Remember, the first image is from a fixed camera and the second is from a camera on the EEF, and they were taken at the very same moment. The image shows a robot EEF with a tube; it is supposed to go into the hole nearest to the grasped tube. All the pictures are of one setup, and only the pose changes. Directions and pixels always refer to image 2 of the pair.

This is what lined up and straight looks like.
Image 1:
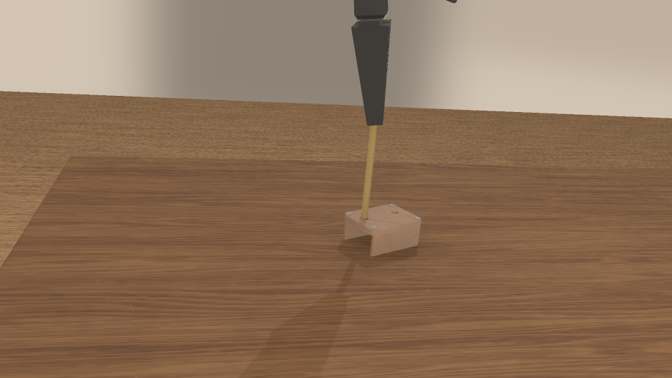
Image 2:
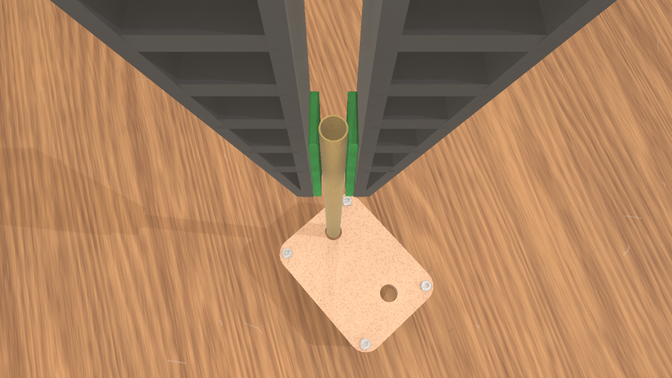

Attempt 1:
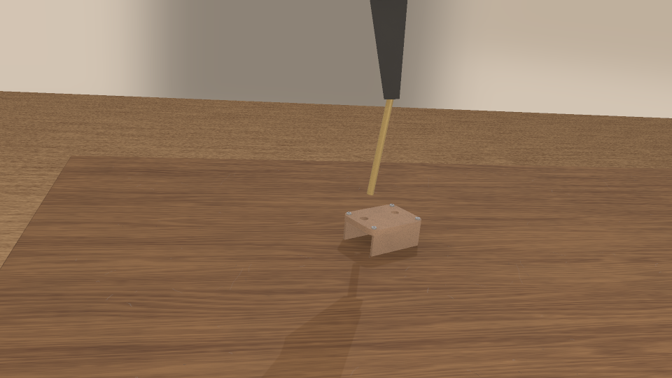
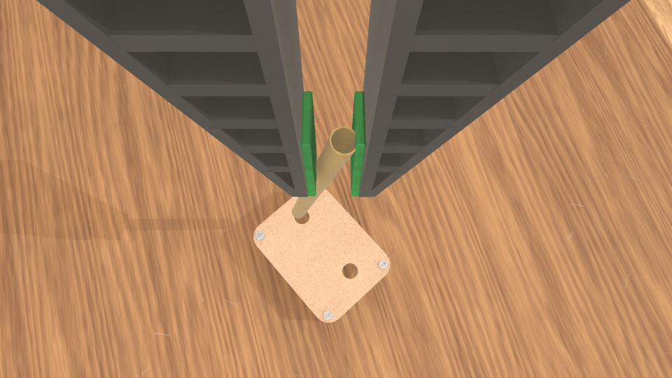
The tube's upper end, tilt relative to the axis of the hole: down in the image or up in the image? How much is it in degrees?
down, 6 deg
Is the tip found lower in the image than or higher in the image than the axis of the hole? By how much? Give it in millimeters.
lower, 3.5 mm
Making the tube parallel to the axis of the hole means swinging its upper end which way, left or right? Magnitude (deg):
left, 9 deg
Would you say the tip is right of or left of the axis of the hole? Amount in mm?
right, 0.1 mm
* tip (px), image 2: (298, 211)
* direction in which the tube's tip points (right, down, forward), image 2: [-0.16, 0.17, 0.97]
